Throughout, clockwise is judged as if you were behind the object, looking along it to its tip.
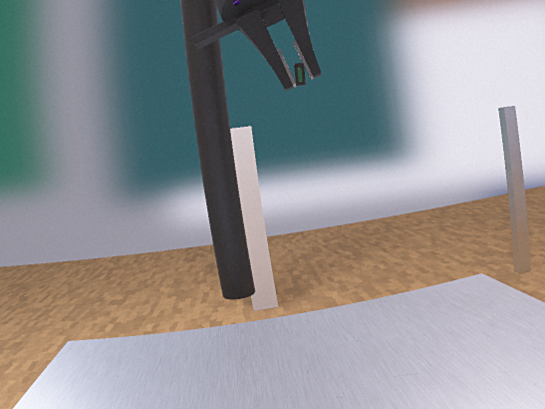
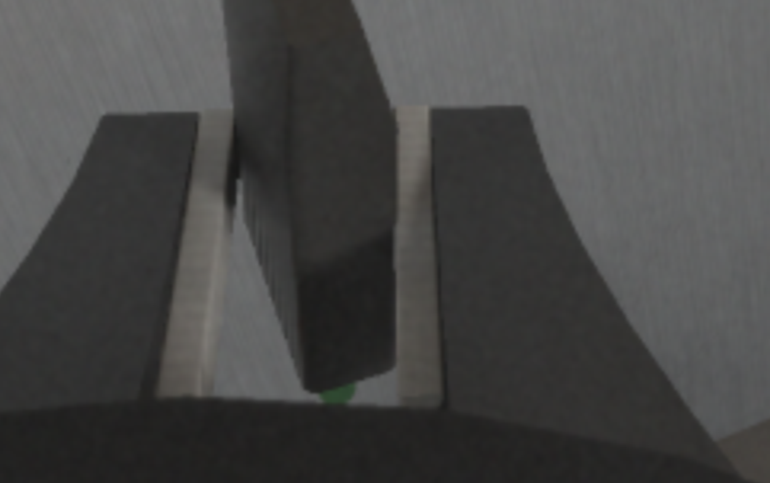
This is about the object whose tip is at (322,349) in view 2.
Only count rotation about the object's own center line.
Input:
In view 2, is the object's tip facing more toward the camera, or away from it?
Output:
Away
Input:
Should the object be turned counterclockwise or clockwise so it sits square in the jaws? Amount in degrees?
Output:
18 degrees clockwise
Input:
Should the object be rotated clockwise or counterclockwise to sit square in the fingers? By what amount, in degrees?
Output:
18 degrees clockwise
